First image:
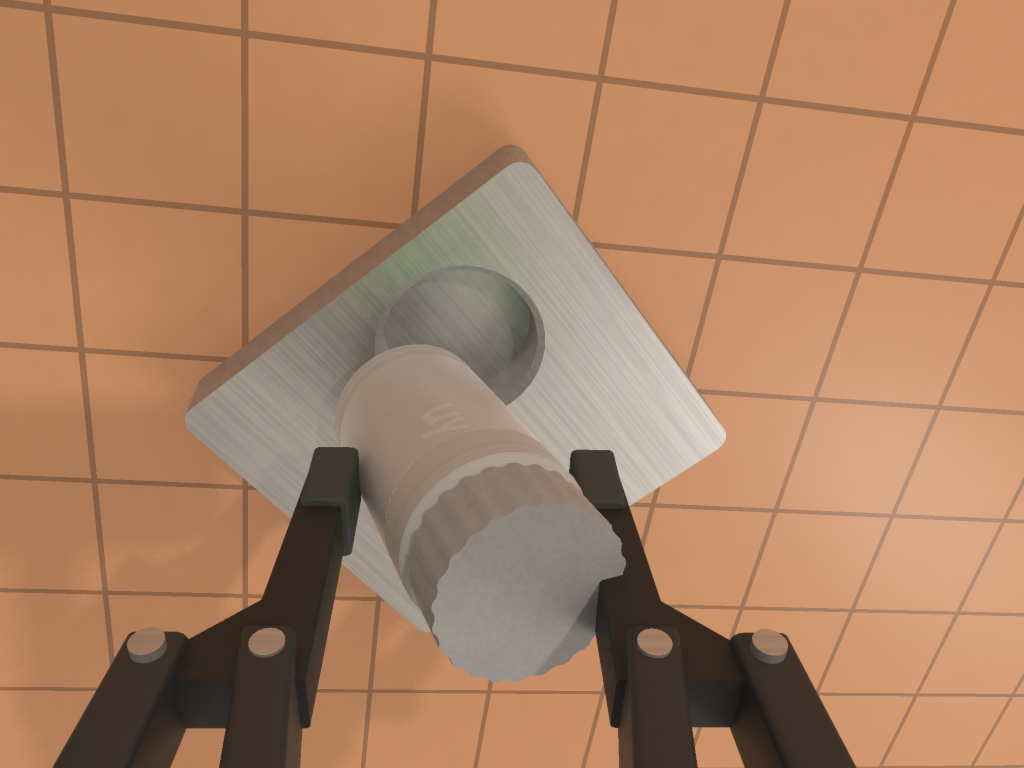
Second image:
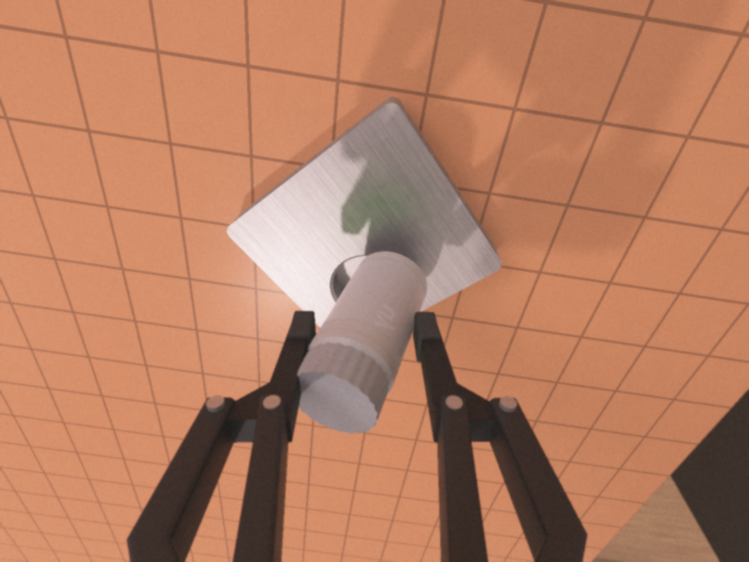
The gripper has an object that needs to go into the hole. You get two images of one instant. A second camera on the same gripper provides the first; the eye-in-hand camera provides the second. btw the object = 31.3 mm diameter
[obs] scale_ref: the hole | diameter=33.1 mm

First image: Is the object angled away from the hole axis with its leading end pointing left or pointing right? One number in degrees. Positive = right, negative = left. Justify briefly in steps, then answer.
Leading end at [408, 412]
50 mm back along its center line: [493, 537]
If it were straight, that would be at [415, 575]
The difference has a component of 81.4 px right
At about 6.41 px/mm, that's 81.4 / 6.41 = 12.7 mm
Its back end leans asin(12.7 / 50) = 15° that way, so its leading end points left
Final answer: -15
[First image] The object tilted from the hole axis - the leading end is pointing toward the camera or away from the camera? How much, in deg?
away, 5°
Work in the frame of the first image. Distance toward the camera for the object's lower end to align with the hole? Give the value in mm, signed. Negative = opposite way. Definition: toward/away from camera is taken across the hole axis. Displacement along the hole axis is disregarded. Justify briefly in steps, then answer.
The first image: leading end at [408, 412], hole at [460, 346]
The second image: leading end at [392, 279], hole at [367, 288]
Let g be the gap along the axis, d the offset away from the first image's camera, and s the offset to the right in the first image
s ≈ -12.3 mm
In the first image it looks 11.7 mm out along the axis: 0.45 g + 0.89 d + 0.07 s = 11.7
In the second image it looks -5.6 mm out along the axis: 0.56 g - 0.81 d + 0.16 s = -5.6
Solving: g = 8.0 mm, d = 10.0 mm
Final answer: 10.0
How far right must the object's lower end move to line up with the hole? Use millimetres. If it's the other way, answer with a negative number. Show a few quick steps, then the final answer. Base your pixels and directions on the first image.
Leading end at [408, 412], hole at [460, 346]
Gap along the axis ≈ 8.2 mm
Pushed straight in, it lands at [407, 393]
Its miss has a component of 57.8 px left
Scale that way ≈ 4.72 px/mm
Offset = 57.8 / 4.72 = 12.2 mm
Final answer: 12.2
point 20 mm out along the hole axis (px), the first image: [468, 392]
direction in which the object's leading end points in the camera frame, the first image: [-0.36, -0.36, 0.86]
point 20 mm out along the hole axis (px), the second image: [363, 314]
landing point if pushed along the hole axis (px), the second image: [393, 269]
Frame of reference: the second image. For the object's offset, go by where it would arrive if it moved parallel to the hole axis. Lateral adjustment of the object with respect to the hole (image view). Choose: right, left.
Left
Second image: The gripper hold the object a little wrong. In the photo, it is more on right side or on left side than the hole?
Right side
